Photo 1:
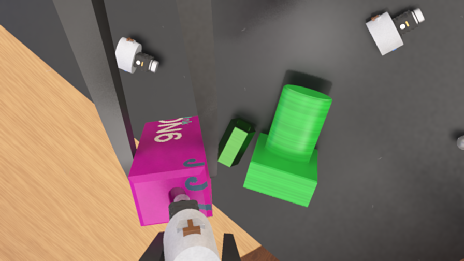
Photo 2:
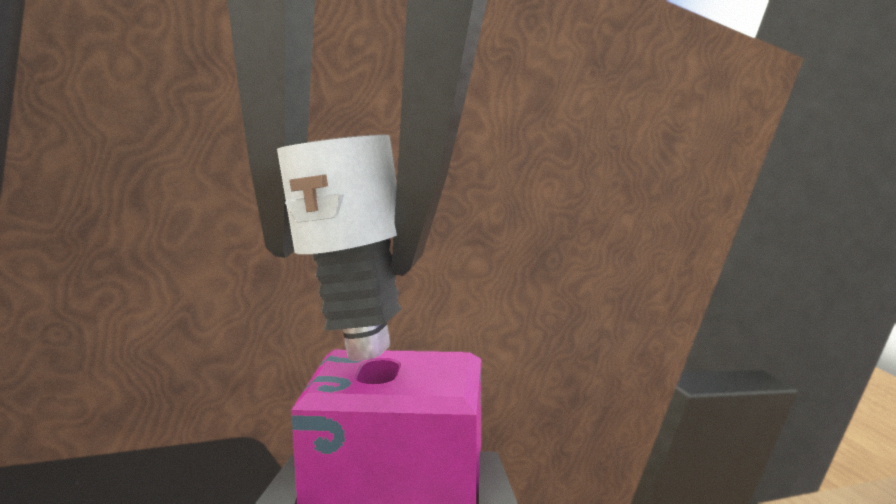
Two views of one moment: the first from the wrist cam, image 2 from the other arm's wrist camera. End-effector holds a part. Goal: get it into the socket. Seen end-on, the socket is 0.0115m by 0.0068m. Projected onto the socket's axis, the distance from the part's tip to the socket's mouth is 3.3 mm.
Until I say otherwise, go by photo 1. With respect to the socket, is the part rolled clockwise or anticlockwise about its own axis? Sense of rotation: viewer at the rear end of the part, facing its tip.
clockwise

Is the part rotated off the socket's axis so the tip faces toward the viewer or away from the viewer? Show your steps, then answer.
Tip at x=181, y=204
20 mm back along its center line: x=188, y=241
If it were straight, that would be at x=179, y=238
The difference has a component of 2.6 px away from the viewer
At about 2.31 px/mm, that's 2.6 / 2.31 = 1.1 mm
Its rear end leans asin(1.1 / 20) = 3° that way, so its tip points toward the viewer
Final answer: toward

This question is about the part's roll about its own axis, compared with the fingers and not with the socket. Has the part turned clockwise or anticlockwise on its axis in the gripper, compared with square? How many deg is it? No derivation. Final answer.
clockwise, 1 deg

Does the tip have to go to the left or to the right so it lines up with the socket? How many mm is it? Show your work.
Tip at x=181, y=204, socket at x=178, y=199
Gap along the axis ≈ 3.3 mm
Pushed straight in, it lands at x=182, y=199
Its miss has a component of 3.8 px to the right
Scale that way ≈ 2.53 px/mm
Offset = 3.8 / 2.53 = 1.5 mm
Final answer: left, 1.5 mm
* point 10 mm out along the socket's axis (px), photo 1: x=177, y=215
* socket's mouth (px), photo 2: x=378, y=370
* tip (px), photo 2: x=369, y=352
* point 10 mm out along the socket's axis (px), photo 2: x=376, y=316
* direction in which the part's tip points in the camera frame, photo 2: [0.14, 0.98, 0.13]
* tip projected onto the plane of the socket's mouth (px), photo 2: x=370, y=369
